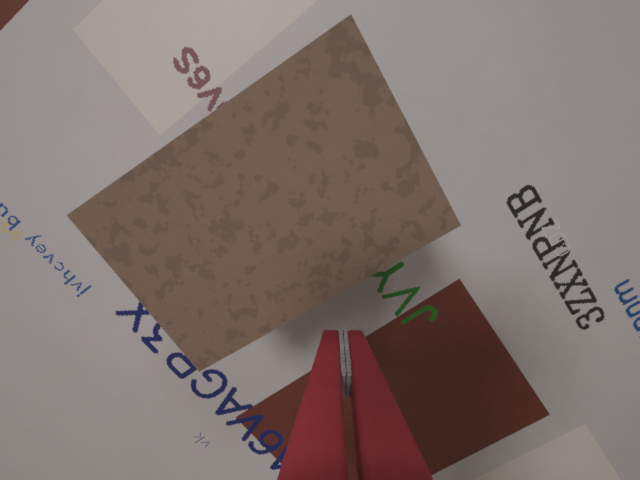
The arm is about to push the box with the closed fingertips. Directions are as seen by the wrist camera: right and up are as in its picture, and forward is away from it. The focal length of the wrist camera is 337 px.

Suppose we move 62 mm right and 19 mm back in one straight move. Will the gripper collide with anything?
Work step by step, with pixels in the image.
Path of the gripper's tip: (342, 339) to (562, 358)
Height above the table: 33 mm to 50 mm
Nothing is in the way.
Answer: No
